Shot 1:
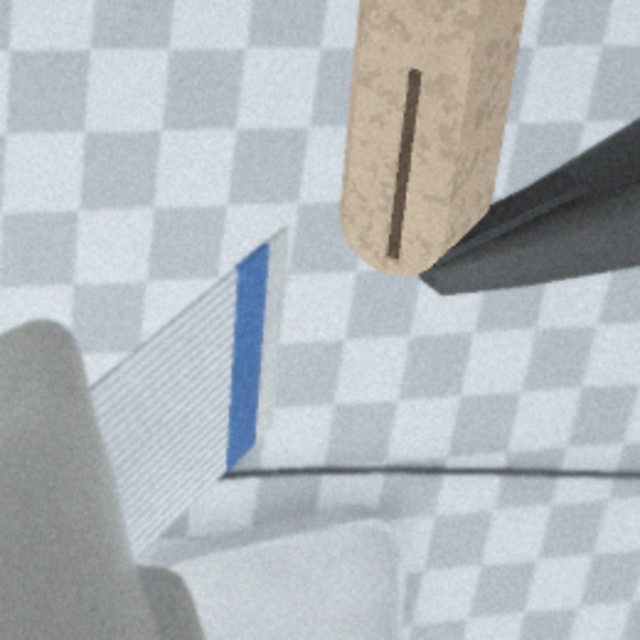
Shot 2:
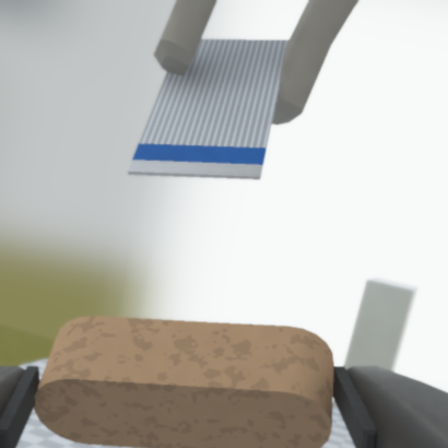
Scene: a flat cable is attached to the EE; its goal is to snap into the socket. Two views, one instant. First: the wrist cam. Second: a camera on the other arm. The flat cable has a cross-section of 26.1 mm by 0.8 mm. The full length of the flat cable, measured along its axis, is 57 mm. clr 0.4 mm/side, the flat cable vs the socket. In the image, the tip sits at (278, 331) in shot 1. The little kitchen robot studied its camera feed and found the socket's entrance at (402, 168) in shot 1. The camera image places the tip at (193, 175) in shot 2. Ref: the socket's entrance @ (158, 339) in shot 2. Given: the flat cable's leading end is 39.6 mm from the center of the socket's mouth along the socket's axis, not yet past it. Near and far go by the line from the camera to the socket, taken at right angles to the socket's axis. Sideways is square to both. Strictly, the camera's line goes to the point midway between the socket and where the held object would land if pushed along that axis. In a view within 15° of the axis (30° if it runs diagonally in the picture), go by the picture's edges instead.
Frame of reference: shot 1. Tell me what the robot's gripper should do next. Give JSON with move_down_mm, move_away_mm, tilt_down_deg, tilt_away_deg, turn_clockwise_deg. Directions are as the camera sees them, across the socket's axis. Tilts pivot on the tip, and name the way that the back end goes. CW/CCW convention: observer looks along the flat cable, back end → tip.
{"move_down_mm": -4.7, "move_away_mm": 4.0, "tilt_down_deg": 0, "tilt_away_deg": 2, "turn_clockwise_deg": 0}
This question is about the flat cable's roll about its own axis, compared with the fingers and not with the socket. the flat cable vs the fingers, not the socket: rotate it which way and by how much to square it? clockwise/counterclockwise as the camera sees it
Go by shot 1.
counterclockwise, 28°
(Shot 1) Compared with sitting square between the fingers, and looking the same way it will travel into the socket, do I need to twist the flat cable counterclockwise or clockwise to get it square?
counterclockwise
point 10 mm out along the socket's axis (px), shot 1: (362, 202)
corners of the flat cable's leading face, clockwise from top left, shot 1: (283, 228), (289, 230), (273, 424), (267, 422)
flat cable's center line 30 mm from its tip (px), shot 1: (119, 474)
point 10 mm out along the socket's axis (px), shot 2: (168, 300)
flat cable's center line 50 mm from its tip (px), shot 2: (229, 53)
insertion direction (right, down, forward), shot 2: [-0.15, 0.73, -0.67]
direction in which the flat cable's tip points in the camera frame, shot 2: [-0.18, 0.74, -0.65]
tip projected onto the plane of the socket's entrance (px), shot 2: (158, 311)
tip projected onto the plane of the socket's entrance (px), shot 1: (448, 178)
